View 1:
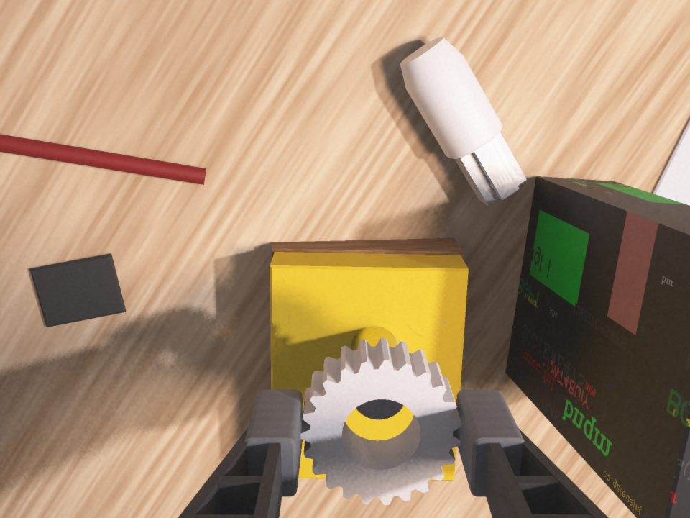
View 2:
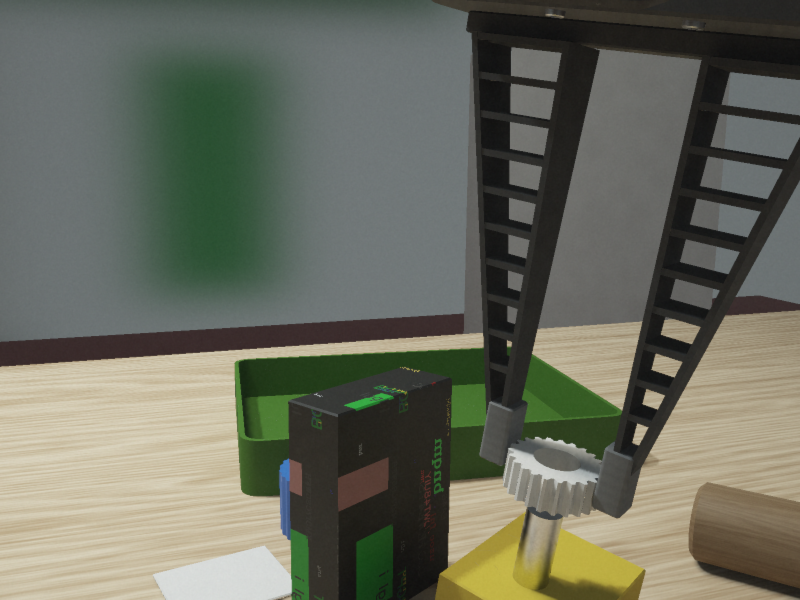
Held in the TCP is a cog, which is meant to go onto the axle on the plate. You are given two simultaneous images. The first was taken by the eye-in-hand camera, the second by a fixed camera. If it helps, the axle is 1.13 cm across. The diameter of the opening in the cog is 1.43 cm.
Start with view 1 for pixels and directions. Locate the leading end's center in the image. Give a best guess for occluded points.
x=378, y=407
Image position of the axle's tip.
x=379, y=394
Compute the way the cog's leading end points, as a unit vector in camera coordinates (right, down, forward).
[-0.01, -0.27, 0.96]
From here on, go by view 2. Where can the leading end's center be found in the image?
x=550, y=490
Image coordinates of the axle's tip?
x=545, y=509
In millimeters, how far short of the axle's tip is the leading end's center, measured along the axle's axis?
7.1 mm
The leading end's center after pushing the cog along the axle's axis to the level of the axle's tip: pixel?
x=545, y=511
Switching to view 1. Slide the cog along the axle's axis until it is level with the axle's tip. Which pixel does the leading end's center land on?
x=376, y=391
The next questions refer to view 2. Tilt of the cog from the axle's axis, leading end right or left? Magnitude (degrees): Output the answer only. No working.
0°
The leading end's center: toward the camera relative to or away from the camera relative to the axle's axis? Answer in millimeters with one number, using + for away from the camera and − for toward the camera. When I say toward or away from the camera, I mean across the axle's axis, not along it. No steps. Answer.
-0.9
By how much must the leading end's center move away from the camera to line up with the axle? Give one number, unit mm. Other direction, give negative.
0.9
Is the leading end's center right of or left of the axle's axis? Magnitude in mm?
right, 0.2 mm
